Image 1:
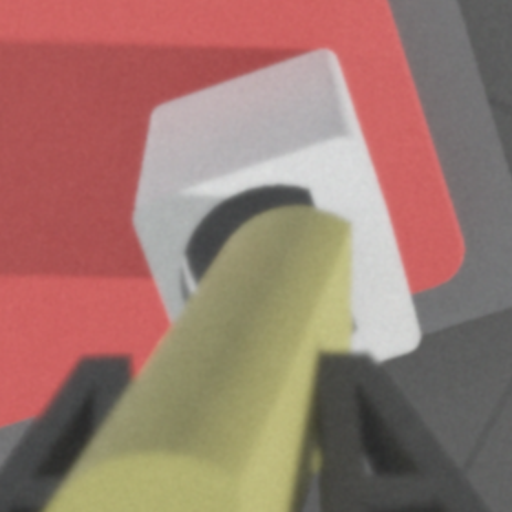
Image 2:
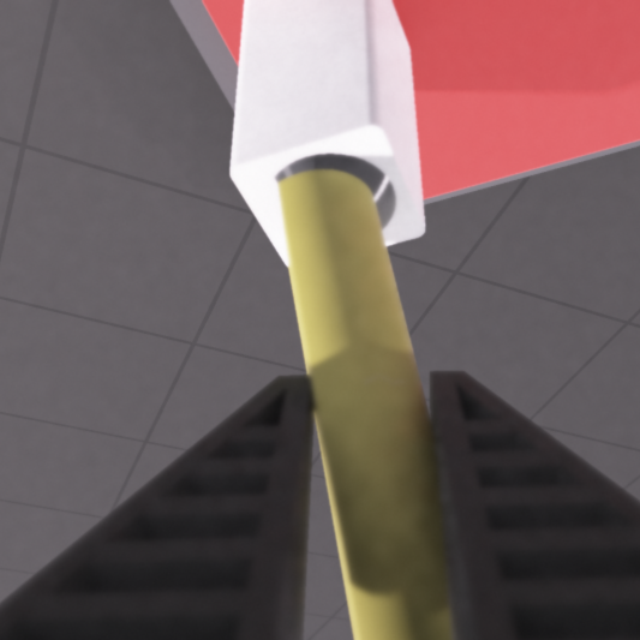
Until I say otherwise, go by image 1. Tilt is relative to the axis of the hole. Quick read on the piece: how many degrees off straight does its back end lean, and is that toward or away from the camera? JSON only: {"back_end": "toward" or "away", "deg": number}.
{"back_end": "toward", "deg": 3}

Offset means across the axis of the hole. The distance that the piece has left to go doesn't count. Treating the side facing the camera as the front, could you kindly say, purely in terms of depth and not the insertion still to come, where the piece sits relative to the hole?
Behind it

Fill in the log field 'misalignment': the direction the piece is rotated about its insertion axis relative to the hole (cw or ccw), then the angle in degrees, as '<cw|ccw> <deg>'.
cw 18

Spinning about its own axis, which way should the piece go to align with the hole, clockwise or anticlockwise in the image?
It should go anticlockwise.

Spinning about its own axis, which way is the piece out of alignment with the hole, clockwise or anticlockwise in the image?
It's out clockwise.

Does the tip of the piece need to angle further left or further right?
Further left

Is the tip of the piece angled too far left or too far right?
Too far right

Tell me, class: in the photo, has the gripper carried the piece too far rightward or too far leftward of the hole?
It has carried it too far rightward.
